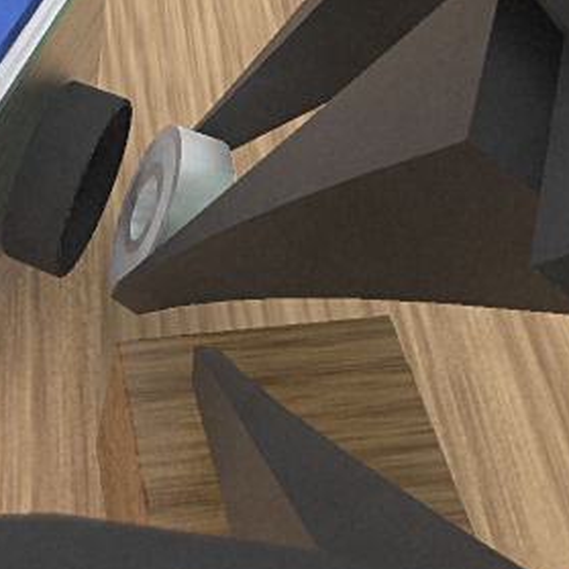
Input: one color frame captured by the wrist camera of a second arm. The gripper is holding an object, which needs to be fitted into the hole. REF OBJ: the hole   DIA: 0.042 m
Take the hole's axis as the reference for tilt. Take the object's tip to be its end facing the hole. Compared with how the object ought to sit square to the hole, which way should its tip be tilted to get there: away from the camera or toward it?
Away from the camera
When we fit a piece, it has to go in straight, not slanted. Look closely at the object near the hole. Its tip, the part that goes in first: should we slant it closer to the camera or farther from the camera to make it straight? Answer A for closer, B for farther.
B
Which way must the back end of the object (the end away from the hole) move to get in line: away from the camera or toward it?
Toward it
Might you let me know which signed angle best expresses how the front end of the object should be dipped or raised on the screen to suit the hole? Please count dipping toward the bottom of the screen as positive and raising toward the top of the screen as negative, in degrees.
-3°
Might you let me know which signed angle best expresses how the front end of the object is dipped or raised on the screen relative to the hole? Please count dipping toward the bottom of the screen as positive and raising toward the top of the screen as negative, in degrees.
+3°
